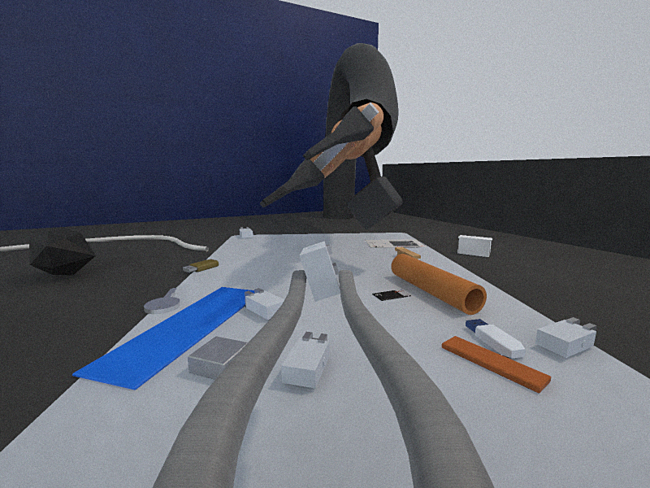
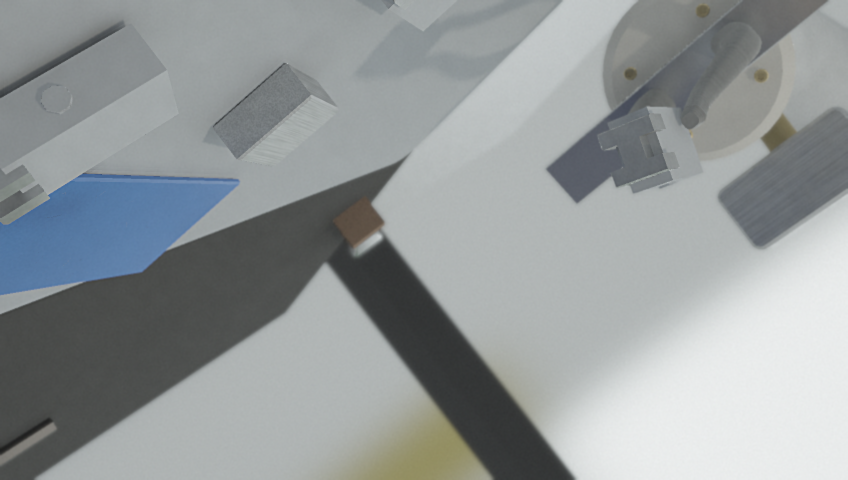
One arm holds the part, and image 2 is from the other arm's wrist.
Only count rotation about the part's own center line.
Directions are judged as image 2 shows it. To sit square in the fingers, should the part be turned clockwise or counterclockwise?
counterclockwise
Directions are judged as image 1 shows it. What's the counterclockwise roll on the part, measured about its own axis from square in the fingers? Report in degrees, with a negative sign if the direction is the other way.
18
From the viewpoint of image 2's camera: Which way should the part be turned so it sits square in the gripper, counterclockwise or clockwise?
counterclockwise
